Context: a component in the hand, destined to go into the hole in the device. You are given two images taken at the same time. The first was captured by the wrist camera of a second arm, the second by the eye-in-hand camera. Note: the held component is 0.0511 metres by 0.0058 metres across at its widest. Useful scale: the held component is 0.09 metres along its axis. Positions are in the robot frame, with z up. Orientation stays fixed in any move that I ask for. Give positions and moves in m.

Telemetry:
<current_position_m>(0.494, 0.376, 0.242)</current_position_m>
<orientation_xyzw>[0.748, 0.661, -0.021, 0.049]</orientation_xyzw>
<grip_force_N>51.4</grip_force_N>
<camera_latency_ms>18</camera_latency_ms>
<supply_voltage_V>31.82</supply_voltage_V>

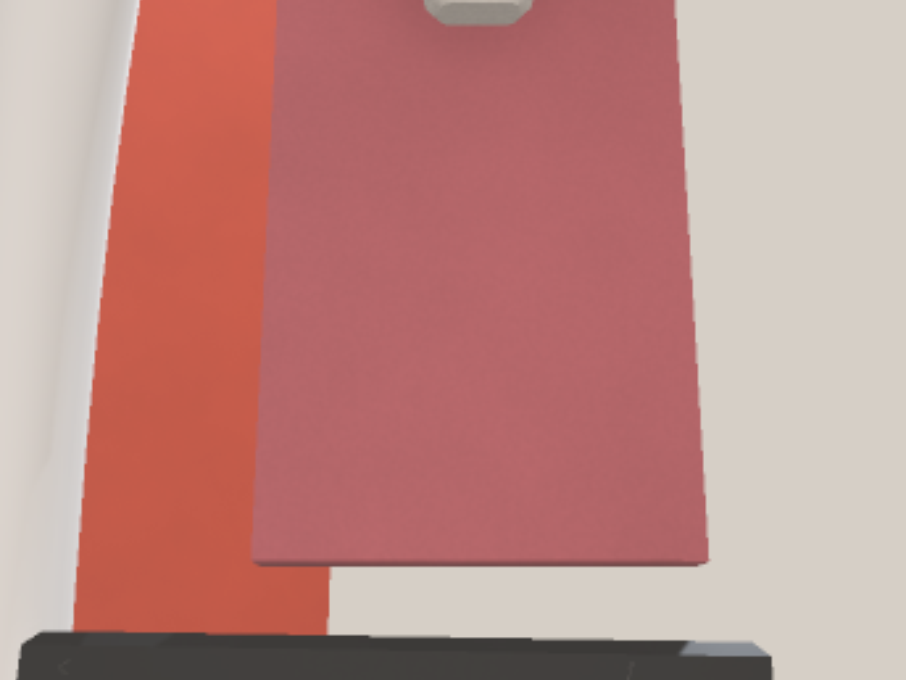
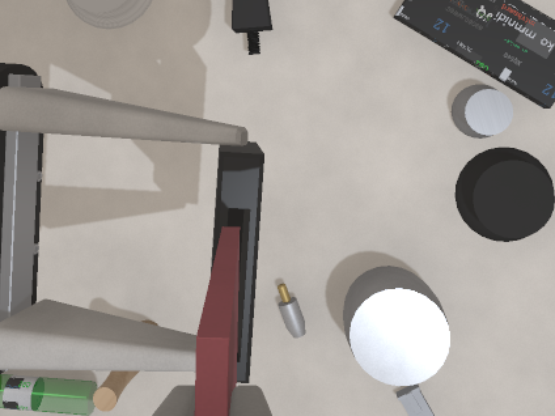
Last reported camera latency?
18 ms
